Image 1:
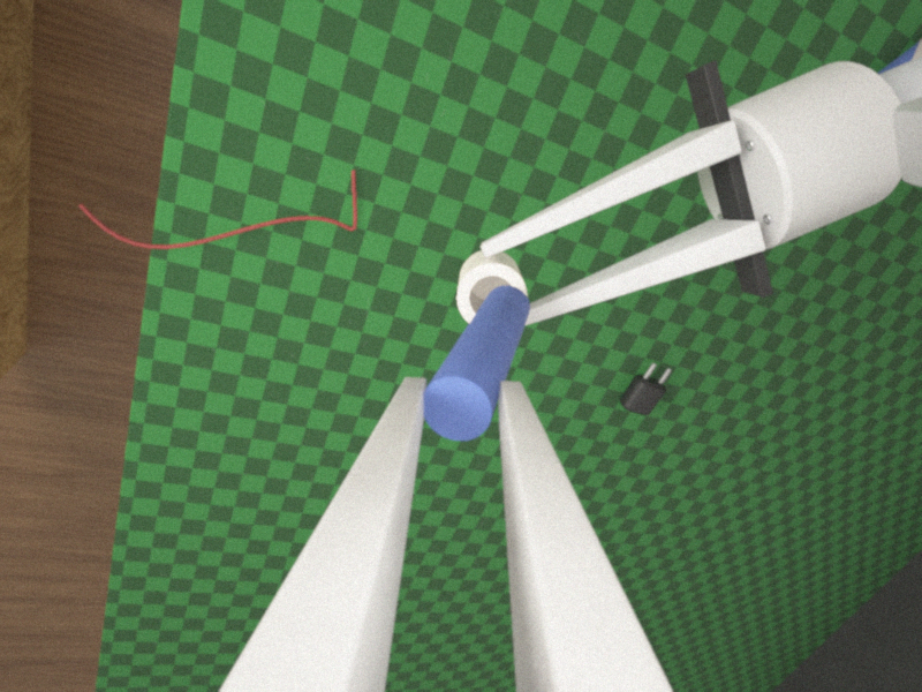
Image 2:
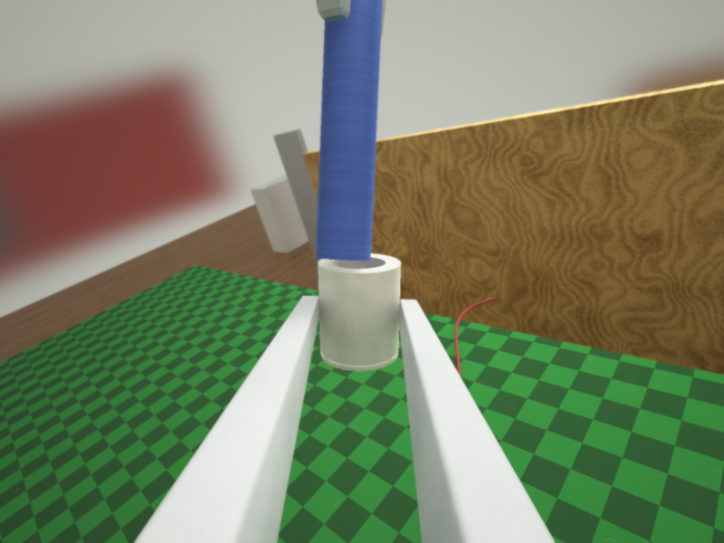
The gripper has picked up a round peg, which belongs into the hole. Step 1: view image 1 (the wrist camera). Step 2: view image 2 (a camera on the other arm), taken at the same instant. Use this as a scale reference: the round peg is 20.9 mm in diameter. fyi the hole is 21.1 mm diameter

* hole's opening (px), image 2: (359, 262)
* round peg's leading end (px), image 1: (507, 307)
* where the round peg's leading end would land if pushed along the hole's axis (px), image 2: (343, 265)
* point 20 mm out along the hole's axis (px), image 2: (359, 211)
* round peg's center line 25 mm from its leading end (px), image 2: (346, 193)
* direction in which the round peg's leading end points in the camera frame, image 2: [-0.04, 1.00, 0.05]
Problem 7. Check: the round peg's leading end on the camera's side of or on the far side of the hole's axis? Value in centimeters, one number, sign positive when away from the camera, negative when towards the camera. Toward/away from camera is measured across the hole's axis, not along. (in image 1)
0.49
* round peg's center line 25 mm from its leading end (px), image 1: (498, 325)
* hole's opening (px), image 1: (492, 298)
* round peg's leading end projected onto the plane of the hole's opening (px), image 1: (506, 305)
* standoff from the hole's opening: 0.23 cm
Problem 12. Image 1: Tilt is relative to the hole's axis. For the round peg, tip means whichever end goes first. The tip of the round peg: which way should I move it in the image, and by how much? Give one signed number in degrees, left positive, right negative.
12°
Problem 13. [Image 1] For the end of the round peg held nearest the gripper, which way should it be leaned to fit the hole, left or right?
right
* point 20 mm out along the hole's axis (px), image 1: (493, 310)
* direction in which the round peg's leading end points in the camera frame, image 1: [0.23, -0.37, 0.90]
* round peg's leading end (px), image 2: (343, 259)
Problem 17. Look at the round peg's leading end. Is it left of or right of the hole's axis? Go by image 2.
left
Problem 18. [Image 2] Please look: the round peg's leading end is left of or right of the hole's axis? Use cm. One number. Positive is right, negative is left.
-0.62
